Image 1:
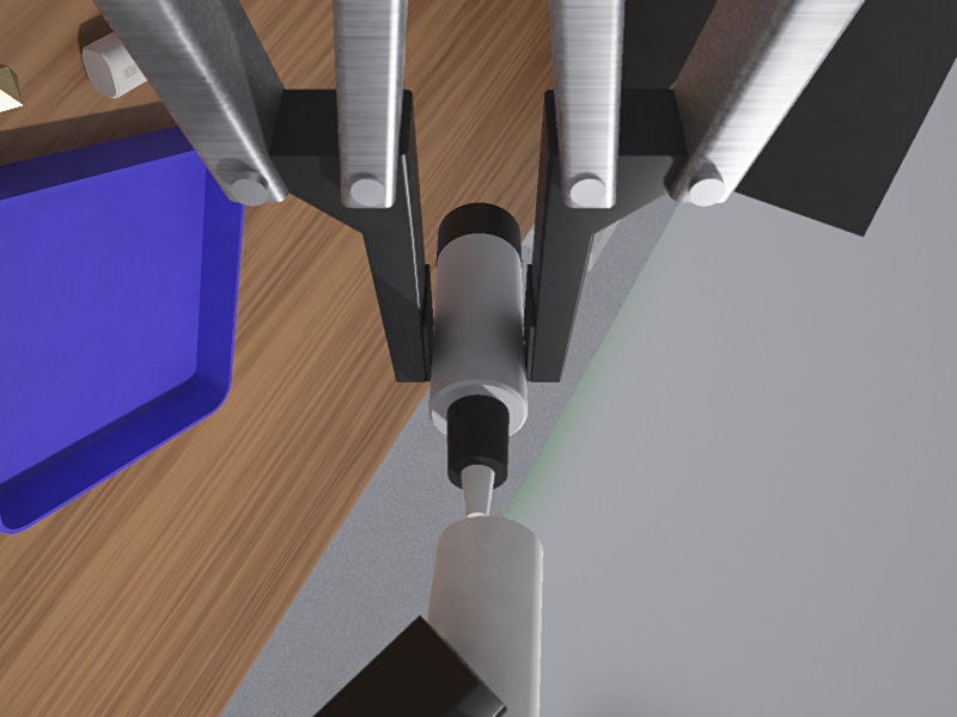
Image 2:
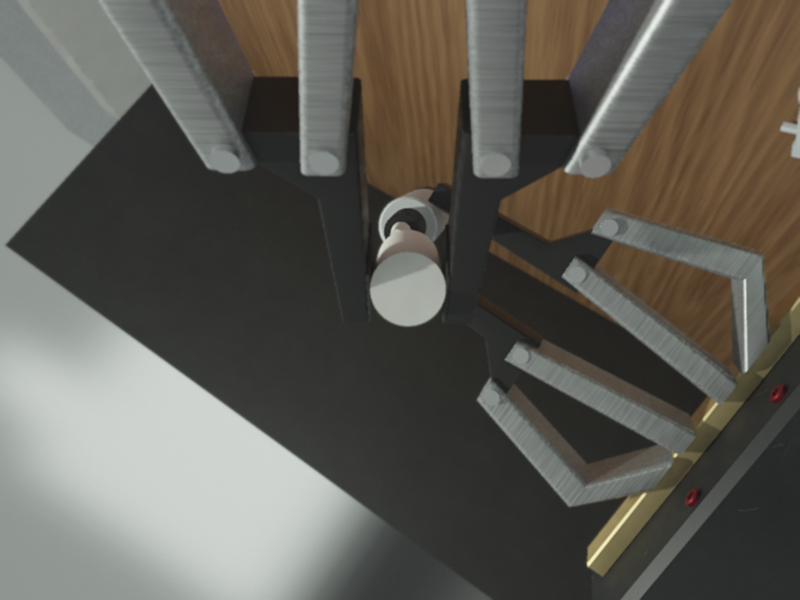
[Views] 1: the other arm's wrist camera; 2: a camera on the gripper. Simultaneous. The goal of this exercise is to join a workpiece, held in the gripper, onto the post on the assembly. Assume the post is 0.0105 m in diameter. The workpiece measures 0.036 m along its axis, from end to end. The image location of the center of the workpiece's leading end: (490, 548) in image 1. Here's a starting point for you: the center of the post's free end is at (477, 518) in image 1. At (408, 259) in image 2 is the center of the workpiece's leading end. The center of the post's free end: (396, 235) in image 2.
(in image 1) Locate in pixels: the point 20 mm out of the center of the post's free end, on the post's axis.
(476, 645)
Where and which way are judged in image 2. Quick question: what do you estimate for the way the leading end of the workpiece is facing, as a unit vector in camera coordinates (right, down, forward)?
[0.01, -0.21, 0.98]
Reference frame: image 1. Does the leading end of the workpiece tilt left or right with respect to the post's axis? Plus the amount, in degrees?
right, 4.1°
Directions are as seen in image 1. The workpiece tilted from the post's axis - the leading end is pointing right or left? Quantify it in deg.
right, 4.1°
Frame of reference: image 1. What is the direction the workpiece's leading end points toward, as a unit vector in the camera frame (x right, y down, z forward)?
[0.08, -0.63, 0.77]
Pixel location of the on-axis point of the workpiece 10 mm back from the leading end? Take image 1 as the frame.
(485, 610)
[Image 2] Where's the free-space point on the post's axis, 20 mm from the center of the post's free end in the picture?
(382, 246)
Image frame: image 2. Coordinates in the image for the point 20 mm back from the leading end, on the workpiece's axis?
(408, 274)
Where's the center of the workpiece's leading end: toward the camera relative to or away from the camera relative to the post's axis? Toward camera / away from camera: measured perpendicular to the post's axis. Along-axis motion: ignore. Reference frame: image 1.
toward
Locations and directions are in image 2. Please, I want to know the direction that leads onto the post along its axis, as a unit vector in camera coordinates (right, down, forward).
[0.15, -0.21, 0.97]
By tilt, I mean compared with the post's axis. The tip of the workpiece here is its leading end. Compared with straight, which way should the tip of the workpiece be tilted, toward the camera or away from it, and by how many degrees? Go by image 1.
Toward the camera, 6.9°
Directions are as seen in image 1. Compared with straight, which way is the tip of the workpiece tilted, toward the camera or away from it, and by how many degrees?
Away from the camera, 6.9°
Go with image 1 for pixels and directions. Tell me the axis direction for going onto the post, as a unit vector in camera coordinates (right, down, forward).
[0.00, -0.72, 0.69]
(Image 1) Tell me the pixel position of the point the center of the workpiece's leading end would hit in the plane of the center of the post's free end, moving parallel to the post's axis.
(489, 495)
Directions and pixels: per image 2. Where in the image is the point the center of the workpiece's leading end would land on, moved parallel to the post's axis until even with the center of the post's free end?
(413, 254)
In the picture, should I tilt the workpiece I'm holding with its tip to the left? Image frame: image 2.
No
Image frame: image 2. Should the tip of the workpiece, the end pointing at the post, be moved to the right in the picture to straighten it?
Yes
